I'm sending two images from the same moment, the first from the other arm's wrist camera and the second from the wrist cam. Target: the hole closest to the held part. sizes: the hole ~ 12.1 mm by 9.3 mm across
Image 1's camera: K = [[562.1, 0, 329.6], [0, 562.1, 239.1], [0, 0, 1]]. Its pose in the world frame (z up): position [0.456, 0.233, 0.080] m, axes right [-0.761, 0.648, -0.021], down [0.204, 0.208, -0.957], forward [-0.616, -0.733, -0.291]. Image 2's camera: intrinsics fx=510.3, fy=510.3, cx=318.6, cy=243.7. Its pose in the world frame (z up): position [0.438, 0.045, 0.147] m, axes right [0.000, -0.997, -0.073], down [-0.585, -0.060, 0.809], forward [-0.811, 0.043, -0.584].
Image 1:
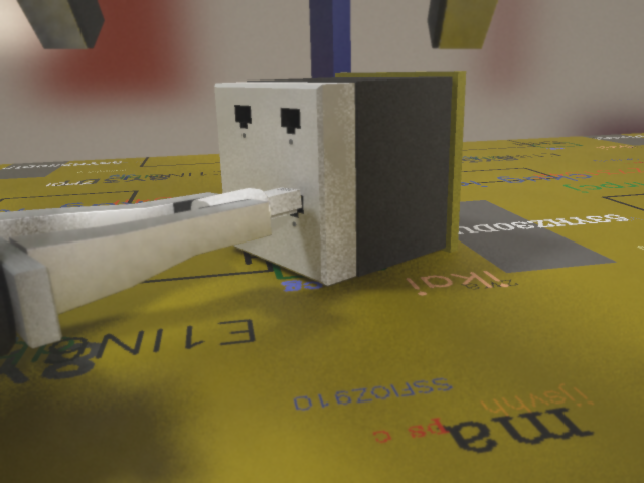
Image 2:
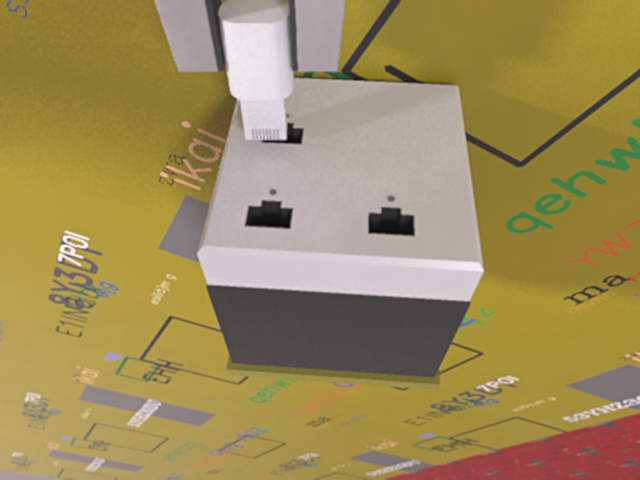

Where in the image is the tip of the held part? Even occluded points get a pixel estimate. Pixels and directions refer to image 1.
(291, 197)

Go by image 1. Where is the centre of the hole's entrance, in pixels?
(293, 202)

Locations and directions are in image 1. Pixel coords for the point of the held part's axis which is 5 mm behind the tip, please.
(280, 200)

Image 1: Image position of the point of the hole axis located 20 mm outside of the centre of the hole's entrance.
(248, 211)

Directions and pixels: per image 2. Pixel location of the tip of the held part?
(266, 132)

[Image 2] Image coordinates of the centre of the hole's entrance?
(282, 135)

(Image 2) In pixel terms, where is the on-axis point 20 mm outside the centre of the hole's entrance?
(278, 78)

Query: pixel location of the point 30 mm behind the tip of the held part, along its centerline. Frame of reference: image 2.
(256, 35)

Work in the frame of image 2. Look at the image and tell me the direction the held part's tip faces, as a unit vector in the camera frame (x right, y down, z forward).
[0.00, 0.62, 0.79]

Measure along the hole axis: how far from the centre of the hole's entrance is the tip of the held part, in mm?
3.8 mm

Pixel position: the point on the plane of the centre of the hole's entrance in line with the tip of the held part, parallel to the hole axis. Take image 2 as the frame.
(267, 142)

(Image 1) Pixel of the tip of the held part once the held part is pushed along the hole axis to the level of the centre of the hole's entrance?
(299, 195)

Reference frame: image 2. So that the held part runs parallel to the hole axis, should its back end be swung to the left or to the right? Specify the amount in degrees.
0 deg

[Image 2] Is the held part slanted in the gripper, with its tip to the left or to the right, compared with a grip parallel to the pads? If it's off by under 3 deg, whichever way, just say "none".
none

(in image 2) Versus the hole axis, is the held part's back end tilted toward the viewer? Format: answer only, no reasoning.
No

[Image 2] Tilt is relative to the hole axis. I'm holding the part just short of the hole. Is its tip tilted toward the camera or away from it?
Toward the camera.

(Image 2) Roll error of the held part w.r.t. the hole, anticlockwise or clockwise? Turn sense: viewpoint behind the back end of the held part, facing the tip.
Anticlockwise

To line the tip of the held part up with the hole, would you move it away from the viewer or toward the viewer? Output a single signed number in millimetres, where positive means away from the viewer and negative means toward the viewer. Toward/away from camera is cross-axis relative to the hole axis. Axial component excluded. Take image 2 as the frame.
2.5

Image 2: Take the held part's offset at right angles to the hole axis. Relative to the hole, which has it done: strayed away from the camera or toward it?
toward

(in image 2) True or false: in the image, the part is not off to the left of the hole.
False
